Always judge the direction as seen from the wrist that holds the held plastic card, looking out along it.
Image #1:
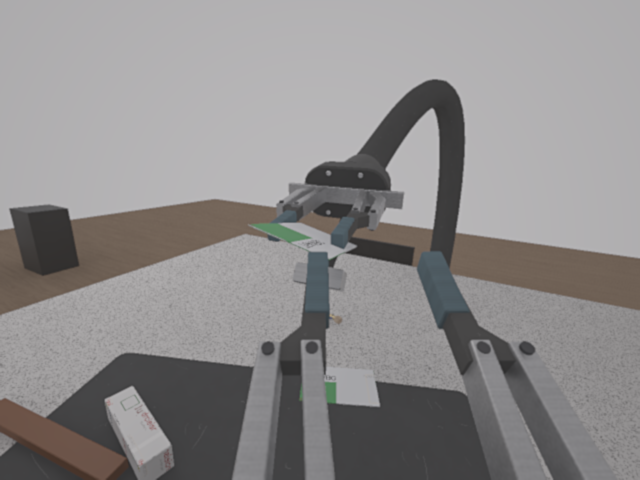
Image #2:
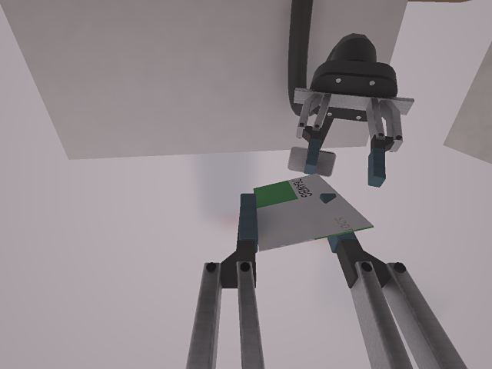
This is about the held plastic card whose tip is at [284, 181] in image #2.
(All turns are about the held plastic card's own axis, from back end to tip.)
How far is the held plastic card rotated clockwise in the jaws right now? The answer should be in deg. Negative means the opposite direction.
-14.2
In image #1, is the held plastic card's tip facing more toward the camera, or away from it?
toward
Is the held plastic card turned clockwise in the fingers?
no
